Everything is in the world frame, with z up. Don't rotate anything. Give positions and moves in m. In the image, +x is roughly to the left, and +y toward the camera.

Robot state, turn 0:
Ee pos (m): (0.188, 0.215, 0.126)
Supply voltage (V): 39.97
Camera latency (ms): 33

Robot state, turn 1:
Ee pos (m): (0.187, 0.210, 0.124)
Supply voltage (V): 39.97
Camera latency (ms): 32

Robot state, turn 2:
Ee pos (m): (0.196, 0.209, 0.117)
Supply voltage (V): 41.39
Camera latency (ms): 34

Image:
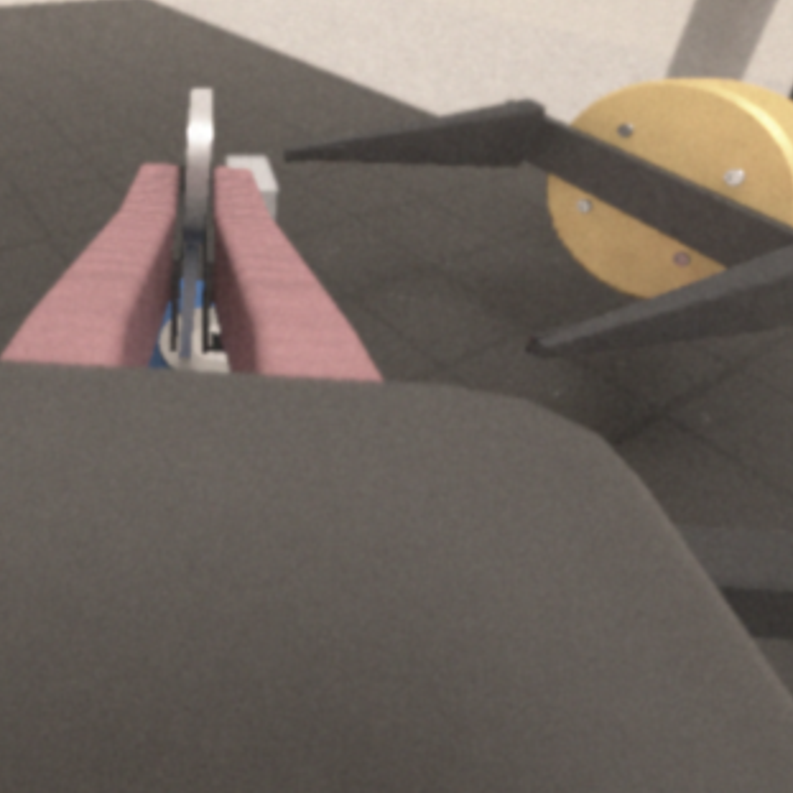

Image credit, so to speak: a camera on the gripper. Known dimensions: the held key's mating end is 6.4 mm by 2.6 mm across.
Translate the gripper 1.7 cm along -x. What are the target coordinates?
(0.179, 0.209, 0.117)
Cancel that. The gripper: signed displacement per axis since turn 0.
(0.008, -0.006, -0.009)
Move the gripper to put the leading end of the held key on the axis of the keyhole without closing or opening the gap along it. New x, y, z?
(0.189, 0.203, 0.117)
